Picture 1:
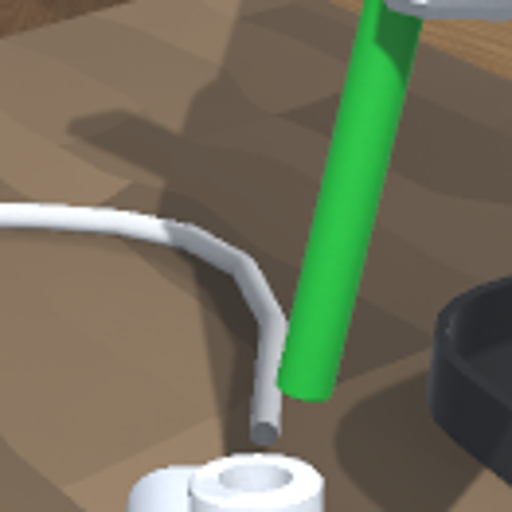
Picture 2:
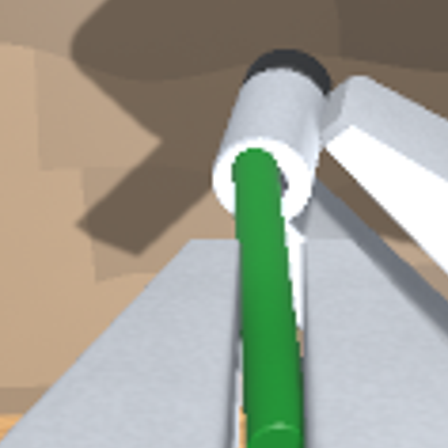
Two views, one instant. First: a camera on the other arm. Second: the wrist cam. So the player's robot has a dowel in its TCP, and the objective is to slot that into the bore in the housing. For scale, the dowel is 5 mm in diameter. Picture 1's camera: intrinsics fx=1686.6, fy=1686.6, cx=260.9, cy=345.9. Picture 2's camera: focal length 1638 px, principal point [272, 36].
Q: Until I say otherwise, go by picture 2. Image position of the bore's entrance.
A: [260, 183]
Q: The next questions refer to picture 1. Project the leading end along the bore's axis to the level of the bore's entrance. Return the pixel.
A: [303, 460]
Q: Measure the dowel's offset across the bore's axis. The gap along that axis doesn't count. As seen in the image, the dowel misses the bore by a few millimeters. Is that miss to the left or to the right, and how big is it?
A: To the right, 4 mm
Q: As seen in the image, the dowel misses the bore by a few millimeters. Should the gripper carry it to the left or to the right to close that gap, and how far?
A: To the left, 4 mm
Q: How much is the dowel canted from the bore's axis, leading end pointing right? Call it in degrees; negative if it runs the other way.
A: -13
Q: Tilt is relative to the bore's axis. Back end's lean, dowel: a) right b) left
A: a
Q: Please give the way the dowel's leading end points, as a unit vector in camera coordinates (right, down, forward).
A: [-0.21, 0.92, 0.34]
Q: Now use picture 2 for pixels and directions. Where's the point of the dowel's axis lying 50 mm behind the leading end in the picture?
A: [274, 403]
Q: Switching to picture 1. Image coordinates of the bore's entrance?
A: [255, 477]
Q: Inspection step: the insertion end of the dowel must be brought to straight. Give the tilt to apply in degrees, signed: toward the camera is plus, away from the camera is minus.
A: 2°
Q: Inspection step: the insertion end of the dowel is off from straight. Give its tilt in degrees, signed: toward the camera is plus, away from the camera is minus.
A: -2°
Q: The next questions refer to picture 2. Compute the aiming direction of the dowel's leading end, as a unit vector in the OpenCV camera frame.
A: [-0.04, -0.30, 0.95]
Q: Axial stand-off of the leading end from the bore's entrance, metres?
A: 0.006 m
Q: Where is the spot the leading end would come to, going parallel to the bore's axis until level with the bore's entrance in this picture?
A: [263, 140]
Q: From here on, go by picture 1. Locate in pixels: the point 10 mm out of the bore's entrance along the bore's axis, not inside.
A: [253, 365]
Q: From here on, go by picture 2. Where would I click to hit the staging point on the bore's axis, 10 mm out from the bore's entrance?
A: [247, 229]
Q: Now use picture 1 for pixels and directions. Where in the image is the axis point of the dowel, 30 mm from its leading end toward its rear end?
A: [384, 49]
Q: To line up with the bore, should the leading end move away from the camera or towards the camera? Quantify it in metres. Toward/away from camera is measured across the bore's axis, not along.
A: Towards, 0.004 m
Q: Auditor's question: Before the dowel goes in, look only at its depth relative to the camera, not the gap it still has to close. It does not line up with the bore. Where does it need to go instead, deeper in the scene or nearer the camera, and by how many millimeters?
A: Nearer the camera, 4 mm
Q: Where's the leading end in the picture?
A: [302, 391]
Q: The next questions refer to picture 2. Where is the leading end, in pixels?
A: [254, 167]
